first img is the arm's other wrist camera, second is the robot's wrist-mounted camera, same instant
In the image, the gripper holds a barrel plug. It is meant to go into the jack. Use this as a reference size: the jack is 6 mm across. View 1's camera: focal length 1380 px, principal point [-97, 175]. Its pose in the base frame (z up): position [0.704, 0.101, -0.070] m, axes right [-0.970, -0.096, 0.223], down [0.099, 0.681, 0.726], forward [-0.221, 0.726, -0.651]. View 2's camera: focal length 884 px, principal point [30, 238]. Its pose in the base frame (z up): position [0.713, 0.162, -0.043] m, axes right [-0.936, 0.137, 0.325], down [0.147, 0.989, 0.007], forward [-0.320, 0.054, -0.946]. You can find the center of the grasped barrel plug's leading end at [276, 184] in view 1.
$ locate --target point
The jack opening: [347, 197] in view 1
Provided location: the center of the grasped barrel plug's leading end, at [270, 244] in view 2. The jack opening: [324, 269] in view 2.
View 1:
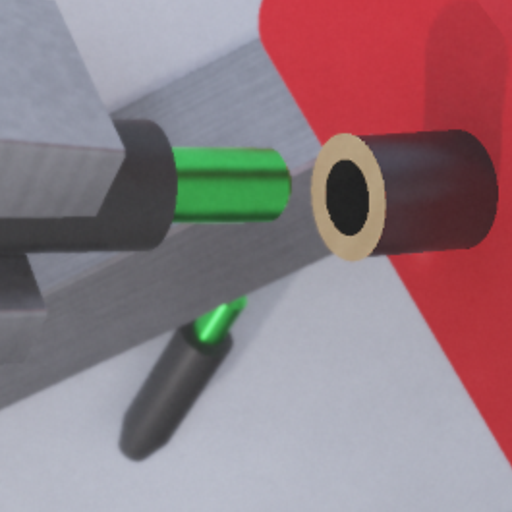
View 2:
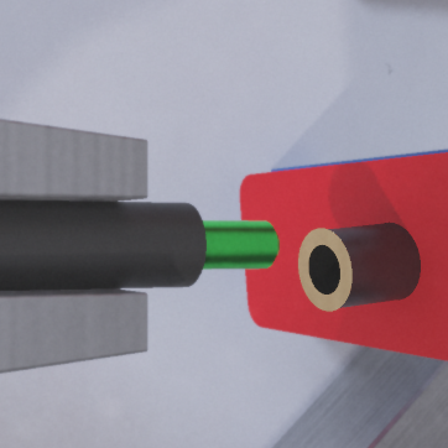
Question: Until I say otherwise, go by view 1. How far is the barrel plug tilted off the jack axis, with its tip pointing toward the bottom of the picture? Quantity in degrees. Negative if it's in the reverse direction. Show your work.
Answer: Tip at [276, 184]
10 mm back along its center line: [156, 185]
If it were straight, that would be at [151, 193]
The difference has a component of 8.1 px toward the top of the picture
At about 14.02 px/mm, that's 8.1 / 14.02 = 0.6 mm
Its rear end leans asin(0.6 / 10) = 3° that way, so its tip points toward the bottom of the picture
Answer: 3

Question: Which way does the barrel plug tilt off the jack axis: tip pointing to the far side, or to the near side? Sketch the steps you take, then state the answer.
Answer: Tip at [276, 184]
10 mm back along its center line: [156, 185]
If it were straight, that would be at [151, 193]
The difference has a component of 4.4 px to the near side
At about 6.1 px/mm, that's 4.4 / 6.1 = 0.7 mm
Its rear end leans asin(0.7 / 10) = 4° that way, so its tip points to the far side
Answer: far side

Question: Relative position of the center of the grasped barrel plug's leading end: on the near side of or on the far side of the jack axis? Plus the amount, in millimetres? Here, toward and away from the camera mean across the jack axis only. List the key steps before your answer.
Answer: View 1: tip at [276, 184], jack at [347, 197]
View 2: tip at [270, 244], jack at [324, 269]
Let g be the gap along the axis, d the offset away from view 1's camera, and s the offset downward in view 1
s ≈ -1.3 mm
In view 1 it looks 4.8 mm out along the axis: 0.84 g + 0.54 d = 4.8
In view 2 it looks -3.6 mm across the axis (down is positive): 0.68 d + 0.73 s = -3.6
Solving: g = 8.2 mm, d = -3.9 mm
Answer: 3.9 mm to the near side
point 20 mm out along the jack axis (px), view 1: [109, 215]
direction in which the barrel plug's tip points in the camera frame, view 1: [0.95, 0.00, 0.33]
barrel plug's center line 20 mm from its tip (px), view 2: [110, 245]
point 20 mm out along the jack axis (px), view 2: [175, 288]
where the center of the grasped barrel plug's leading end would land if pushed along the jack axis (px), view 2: [329, 238]
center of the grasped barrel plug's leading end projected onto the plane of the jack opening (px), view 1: [374, 177]
